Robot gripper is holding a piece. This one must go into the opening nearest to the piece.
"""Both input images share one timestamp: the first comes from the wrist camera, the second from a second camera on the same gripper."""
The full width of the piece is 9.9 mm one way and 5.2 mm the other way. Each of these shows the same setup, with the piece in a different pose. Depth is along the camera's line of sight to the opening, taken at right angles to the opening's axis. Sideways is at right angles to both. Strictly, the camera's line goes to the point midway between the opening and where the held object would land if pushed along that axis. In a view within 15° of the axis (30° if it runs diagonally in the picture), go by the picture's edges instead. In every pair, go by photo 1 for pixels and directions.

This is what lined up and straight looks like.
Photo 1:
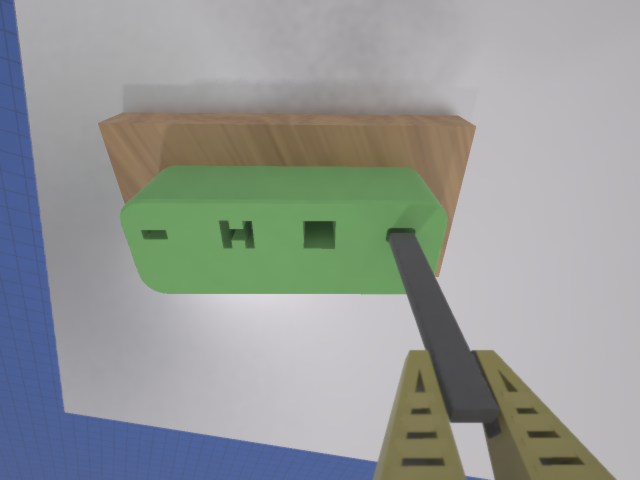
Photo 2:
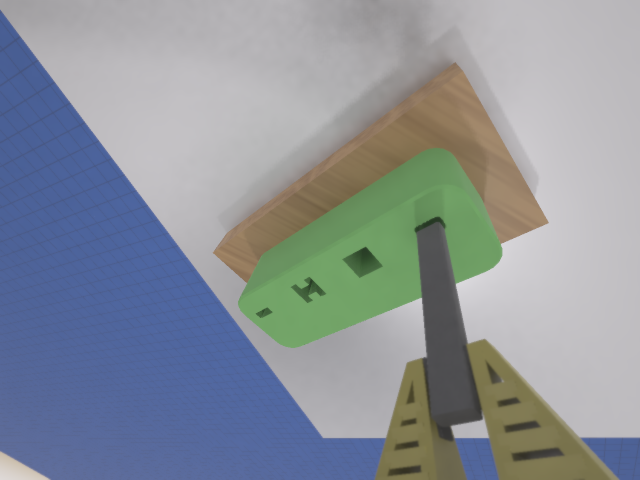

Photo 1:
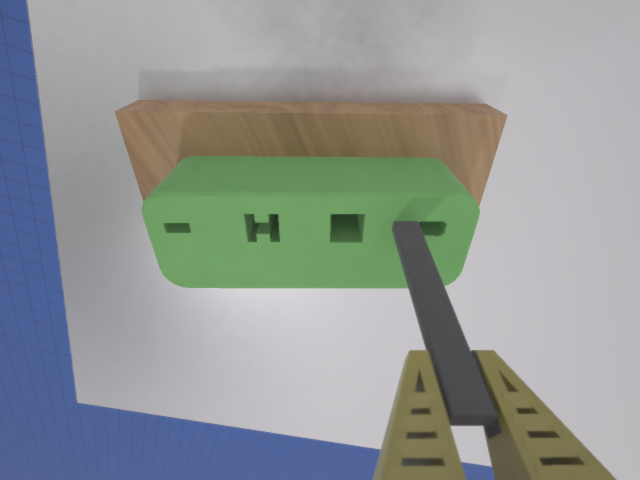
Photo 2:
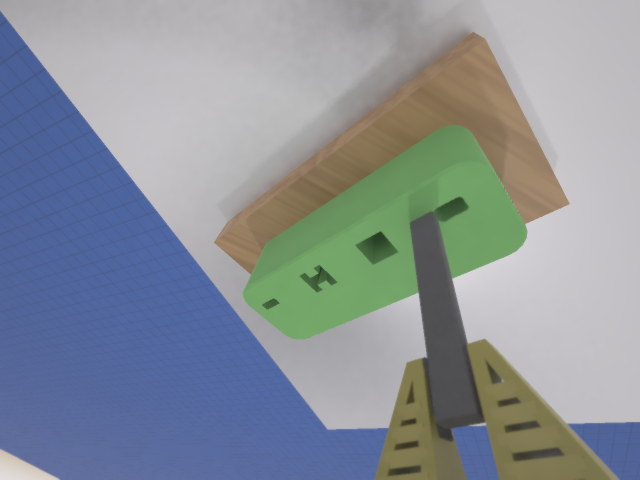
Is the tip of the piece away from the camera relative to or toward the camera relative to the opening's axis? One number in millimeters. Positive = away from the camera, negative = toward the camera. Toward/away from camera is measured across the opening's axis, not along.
-6.3

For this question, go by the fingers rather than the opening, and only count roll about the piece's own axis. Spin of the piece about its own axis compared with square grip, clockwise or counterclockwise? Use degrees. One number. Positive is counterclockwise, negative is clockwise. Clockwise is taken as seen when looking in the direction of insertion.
0.0
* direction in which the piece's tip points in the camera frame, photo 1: [0.00, -0.62, 0.79]

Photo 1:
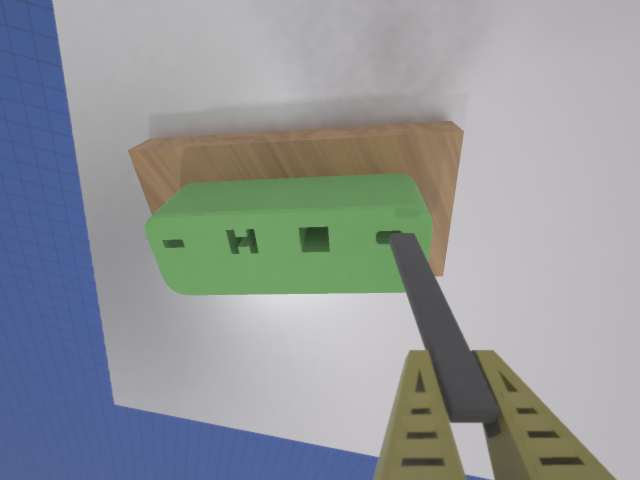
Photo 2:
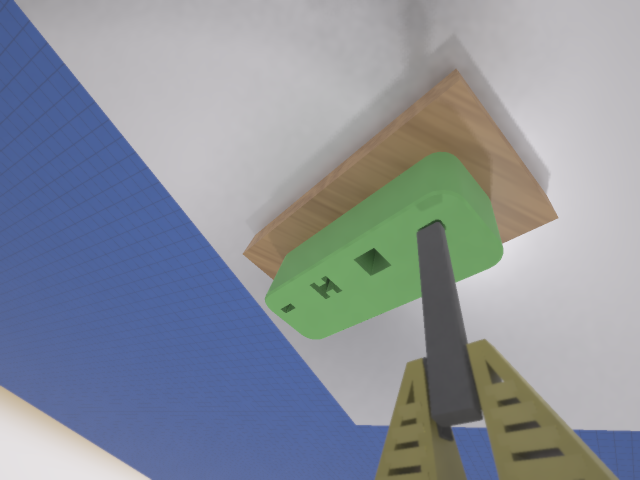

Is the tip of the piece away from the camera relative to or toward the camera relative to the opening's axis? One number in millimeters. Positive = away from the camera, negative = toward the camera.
-5.0

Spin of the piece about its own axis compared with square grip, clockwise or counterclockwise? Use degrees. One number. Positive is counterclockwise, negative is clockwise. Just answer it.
0.0
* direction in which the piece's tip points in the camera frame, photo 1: [-0.01, -0.53, 0.85]
